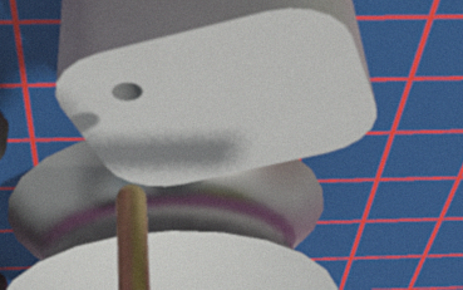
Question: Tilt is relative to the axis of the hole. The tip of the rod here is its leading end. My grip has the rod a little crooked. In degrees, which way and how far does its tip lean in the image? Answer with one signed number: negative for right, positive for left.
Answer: 2°
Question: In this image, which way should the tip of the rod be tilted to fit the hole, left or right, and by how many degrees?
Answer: Right, 2 degrees
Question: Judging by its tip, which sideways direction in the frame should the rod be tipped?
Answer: Right
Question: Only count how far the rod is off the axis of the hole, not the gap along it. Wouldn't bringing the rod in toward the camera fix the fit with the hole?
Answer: Yes
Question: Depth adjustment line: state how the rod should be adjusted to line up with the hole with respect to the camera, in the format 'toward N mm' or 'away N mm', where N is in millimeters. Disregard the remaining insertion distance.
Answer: toward 1 mm
